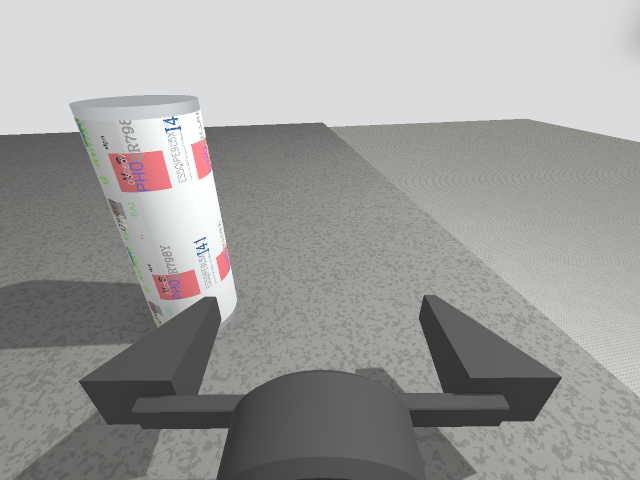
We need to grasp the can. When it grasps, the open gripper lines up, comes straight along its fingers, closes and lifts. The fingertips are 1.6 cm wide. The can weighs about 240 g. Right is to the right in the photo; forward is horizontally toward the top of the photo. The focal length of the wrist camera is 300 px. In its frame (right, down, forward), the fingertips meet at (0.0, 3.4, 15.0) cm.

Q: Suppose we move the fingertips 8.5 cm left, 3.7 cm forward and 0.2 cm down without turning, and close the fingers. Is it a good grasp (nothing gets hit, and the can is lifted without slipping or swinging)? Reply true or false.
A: true

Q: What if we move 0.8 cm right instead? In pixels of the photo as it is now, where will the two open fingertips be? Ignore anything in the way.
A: (235, 307) and (437, 306)

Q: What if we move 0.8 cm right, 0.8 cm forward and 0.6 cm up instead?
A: (237, 287) and (434, 286)

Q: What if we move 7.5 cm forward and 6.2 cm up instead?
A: (236, 144) and (402, 143)

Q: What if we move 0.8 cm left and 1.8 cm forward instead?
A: (213, 285) and (397, 283)
